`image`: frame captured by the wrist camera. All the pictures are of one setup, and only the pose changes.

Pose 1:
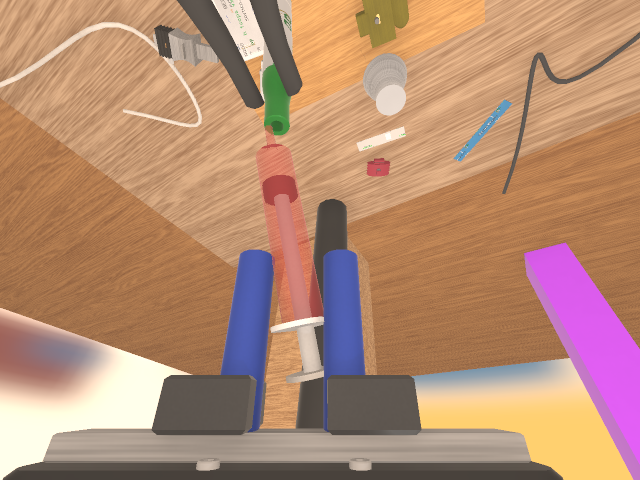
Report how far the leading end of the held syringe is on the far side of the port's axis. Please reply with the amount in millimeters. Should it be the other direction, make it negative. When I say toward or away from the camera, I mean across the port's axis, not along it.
-1.2

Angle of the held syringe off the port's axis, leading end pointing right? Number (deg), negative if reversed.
-10

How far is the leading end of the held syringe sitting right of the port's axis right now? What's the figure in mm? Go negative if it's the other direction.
-3.5

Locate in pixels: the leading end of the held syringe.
(268, 127)

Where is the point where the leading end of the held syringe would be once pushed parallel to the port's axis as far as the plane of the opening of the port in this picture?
(268, 123)

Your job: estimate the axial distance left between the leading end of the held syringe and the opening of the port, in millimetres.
2.8

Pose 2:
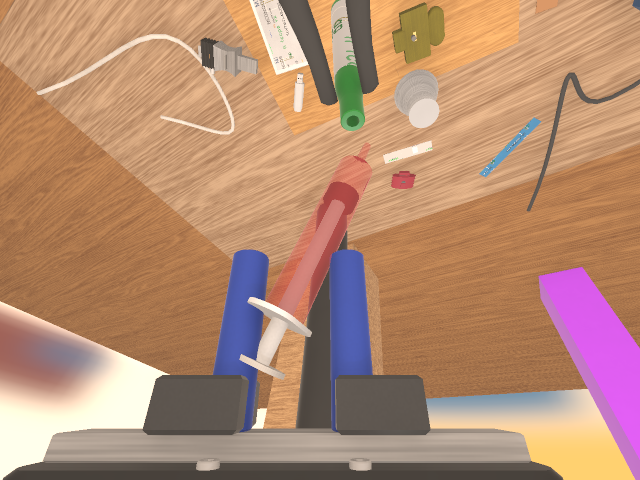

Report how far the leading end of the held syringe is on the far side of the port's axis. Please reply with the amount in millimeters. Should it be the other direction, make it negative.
4.7

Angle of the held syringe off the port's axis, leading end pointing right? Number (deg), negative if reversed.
25

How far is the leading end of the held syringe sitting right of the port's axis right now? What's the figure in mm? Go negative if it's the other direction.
5.2

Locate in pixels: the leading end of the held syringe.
(367, 145)

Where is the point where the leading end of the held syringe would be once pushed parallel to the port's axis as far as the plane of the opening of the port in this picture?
(365, 127)

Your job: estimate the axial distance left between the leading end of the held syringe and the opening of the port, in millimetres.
11.6

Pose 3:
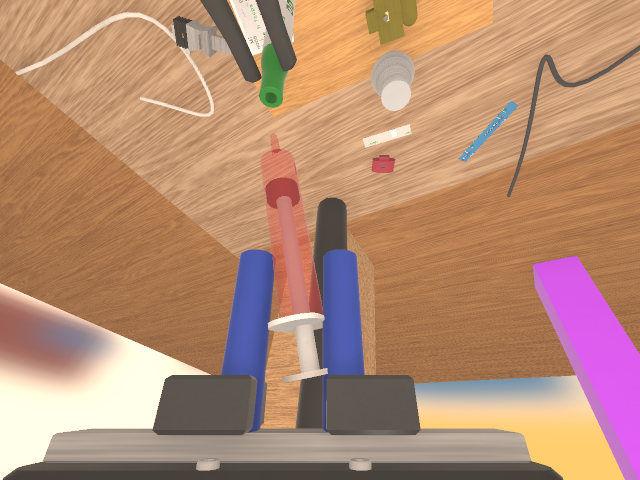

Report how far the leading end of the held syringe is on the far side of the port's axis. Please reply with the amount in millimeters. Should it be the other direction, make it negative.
1.1

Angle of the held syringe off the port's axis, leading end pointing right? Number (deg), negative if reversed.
-11

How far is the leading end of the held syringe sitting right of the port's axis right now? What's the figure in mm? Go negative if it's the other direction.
3.2

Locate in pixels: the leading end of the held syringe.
(273, 136)

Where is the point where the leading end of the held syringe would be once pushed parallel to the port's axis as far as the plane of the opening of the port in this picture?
(277, 101)

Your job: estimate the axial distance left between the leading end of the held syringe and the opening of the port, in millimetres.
23.1

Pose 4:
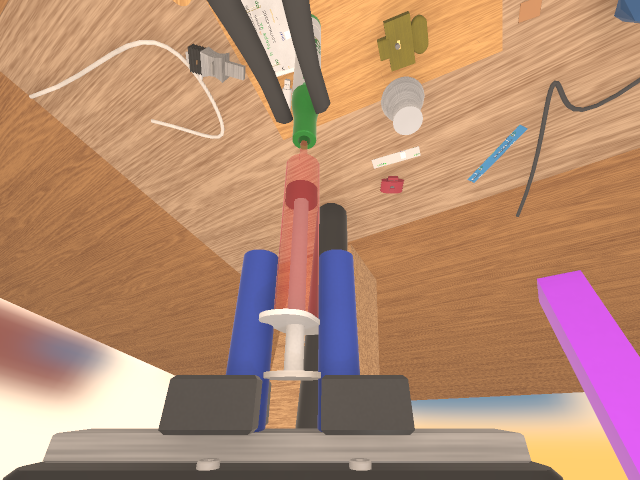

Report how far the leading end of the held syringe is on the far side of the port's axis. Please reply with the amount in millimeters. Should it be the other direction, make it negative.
0.0

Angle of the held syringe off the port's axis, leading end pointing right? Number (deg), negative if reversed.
0

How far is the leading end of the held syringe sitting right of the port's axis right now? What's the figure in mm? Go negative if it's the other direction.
0.0

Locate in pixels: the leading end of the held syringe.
(304, 143)

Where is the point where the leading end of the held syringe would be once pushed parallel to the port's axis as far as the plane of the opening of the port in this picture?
(304, 140)

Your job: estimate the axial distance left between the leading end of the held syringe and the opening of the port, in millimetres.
1.6

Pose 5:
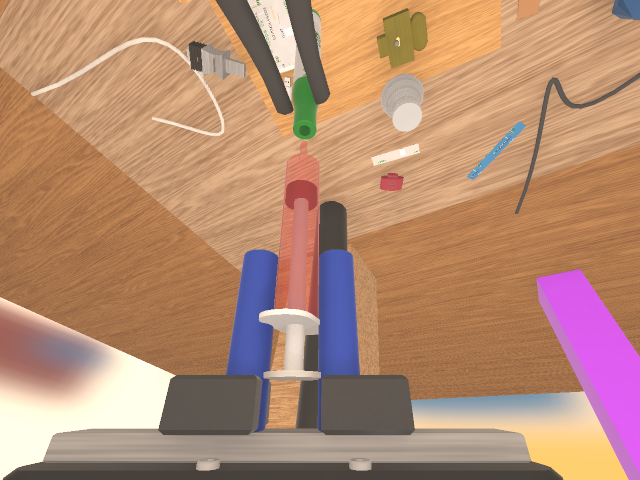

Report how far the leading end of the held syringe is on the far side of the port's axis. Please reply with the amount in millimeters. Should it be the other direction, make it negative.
0.4

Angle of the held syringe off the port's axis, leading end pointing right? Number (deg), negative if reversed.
0

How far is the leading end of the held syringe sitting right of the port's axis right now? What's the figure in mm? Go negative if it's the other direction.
0.0

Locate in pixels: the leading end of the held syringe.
(304, 143)

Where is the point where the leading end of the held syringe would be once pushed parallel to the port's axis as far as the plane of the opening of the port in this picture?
(304, 131)

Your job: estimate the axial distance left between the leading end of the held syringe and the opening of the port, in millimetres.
8.1
